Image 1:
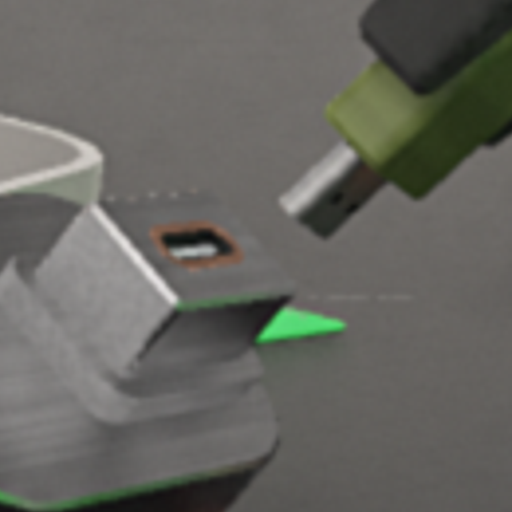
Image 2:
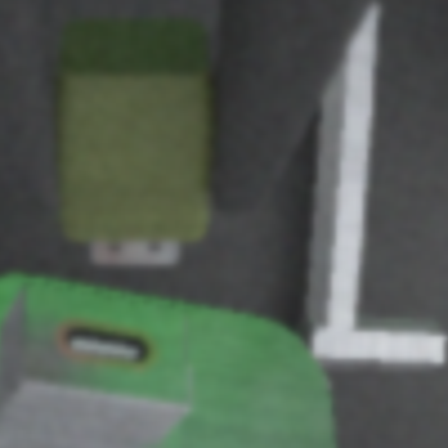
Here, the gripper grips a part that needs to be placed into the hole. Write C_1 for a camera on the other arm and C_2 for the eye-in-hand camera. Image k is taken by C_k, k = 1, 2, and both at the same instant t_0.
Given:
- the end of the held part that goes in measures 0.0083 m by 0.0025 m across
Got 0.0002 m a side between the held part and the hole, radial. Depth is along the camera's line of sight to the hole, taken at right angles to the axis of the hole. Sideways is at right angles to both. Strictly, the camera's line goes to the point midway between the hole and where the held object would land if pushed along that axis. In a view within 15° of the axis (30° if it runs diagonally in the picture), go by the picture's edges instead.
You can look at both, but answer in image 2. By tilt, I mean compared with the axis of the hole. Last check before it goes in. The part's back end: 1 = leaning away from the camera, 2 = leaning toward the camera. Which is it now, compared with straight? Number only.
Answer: 2

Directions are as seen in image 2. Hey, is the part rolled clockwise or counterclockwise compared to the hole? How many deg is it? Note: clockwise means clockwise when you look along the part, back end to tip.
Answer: 1° clockwise

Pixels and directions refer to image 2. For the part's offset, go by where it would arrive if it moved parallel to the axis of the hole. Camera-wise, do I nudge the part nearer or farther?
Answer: nearer

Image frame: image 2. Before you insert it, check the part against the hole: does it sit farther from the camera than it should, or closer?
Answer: Farther

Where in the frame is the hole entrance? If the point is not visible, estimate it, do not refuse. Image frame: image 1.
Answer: [197, 244]

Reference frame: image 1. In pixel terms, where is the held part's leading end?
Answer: [301, 222]

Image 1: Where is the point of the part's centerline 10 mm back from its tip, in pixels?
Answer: [398, 131]

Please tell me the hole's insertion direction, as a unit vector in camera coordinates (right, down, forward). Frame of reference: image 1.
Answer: [-0.49, 0.75, 0.45]

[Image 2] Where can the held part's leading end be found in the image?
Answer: [134, 255]

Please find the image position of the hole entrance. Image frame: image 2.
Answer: [107, 344]

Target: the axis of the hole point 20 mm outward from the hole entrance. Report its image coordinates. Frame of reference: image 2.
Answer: [187, 235]

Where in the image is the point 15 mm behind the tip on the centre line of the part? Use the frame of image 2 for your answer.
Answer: [134, 159]

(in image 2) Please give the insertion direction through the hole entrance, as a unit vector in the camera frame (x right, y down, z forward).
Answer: [-0.35, 0.51, 0.79]

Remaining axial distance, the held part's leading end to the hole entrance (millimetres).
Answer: 7.9 mm

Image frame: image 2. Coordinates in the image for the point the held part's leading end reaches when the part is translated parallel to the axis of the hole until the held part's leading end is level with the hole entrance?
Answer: [106, 296]

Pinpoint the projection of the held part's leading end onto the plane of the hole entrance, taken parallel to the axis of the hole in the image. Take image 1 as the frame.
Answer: [241, 294]
